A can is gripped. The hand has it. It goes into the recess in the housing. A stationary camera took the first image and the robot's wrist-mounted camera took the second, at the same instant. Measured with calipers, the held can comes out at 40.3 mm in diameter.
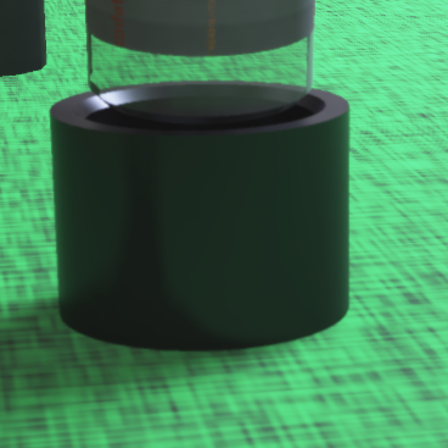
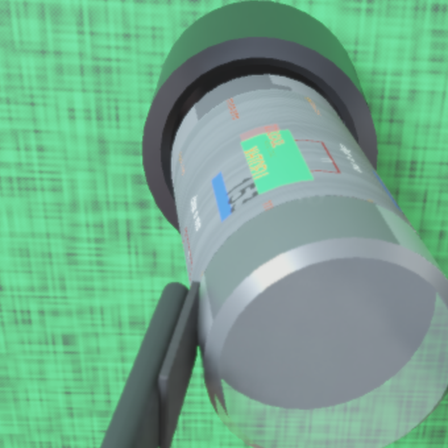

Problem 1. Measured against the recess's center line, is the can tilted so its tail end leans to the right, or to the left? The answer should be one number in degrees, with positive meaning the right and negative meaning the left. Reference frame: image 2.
7.8

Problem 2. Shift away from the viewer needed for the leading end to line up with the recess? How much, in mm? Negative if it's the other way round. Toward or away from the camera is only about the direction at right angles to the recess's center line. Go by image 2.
0

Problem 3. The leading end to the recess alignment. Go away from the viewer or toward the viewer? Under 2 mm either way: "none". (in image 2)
none

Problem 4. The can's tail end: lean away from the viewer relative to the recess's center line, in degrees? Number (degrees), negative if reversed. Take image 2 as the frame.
0.5
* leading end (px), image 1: [200, 91]
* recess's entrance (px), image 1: [200, 105]
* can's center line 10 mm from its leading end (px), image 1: [200, 37]
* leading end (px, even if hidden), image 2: [260, 162]
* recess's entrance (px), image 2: [260, 159]
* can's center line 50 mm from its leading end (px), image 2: [300, 264]
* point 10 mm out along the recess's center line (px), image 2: [261, 175]
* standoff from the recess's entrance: 3 mm
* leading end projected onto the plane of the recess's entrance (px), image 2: [260, 158]
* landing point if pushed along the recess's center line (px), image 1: [201, 105]
